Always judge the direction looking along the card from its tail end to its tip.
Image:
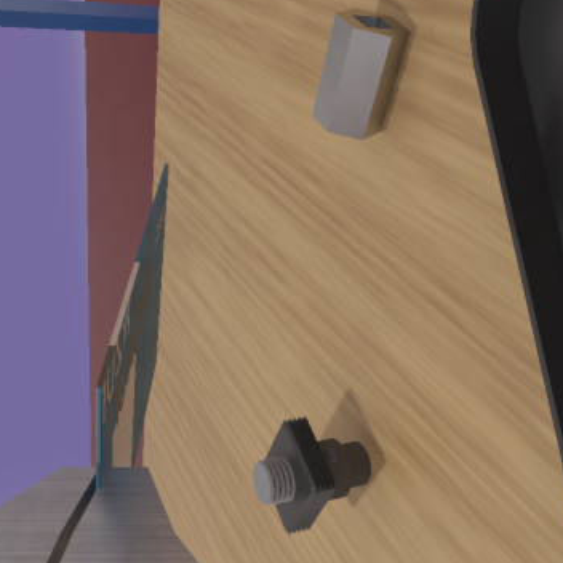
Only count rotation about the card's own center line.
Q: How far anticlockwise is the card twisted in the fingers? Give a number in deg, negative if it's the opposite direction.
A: -8.1

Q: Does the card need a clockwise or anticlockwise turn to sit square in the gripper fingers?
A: Anticlockwise

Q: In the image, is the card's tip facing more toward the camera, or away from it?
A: Away
